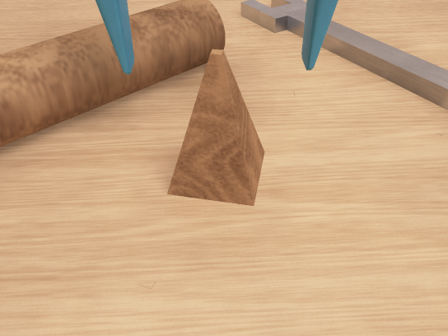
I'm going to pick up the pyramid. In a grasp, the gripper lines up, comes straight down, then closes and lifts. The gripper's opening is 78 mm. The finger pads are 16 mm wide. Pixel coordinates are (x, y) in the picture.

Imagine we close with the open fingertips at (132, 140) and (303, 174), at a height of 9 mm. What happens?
It's held firmly, and lifts cleanly.
